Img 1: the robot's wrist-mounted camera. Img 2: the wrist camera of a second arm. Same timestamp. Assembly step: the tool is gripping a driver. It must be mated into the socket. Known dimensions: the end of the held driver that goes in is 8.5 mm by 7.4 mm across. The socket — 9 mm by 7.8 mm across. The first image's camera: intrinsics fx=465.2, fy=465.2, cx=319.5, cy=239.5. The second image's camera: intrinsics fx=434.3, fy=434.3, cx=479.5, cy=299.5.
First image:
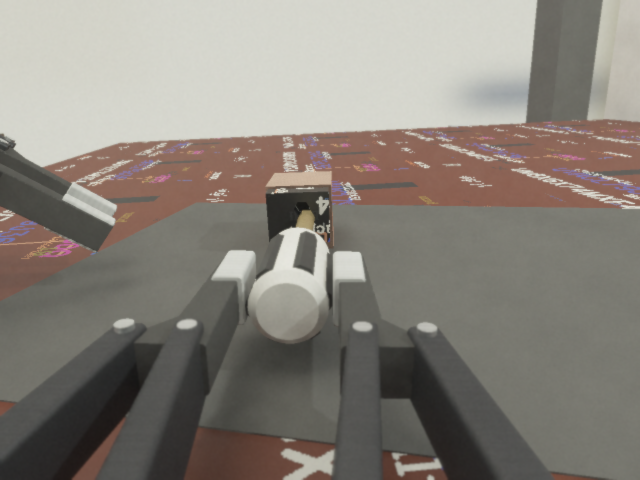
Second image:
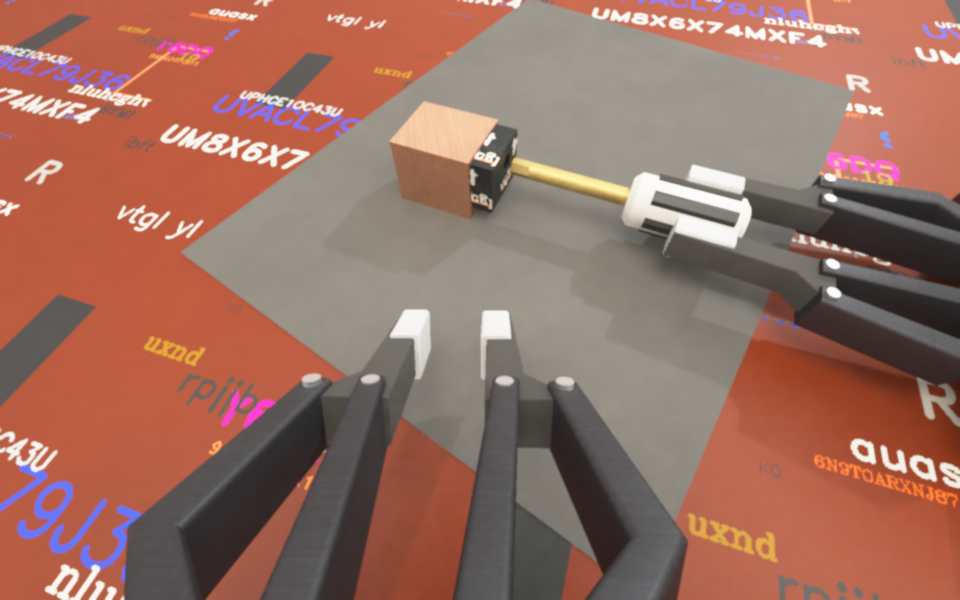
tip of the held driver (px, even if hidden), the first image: [306, 216]
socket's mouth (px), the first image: [302, 209]
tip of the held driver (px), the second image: [512, 165]
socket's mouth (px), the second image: [506, 161]
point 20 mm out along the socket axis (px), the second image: [544, 171]
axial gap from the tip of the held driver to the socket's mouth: 2 mm
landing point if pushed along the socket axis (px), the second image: [508, 164]
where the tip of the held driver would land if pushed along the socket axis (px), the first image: [306, 215]

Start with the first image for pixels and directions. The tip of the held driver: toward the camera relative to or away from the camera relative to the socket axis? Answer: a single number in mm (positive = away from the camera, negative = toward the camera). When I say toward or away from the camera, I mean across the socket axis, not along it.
+3

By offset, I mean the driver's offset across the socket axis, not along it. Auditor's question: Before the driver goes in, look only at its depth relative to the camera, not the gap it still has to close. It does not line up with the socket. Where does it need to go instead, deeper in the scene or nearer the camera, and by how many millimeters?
Nearer the camera, 3 mm

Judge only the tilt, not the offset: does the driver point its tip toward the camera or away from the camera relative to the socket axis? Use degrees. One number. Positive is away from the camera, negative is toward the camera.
0

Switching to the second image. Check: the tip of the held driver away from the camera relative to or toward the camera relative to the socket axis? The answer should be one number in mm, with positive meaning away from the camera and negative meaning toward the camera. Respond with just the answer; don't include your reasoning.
+4

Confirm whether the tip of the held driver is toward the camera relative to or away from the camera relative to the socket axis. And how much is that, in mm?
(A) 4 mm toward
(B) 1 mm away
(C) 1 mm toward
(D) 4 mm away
D

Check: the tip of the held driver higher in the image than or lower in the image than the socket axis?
lower

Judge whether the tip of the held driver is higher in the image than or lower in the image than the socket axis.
lower
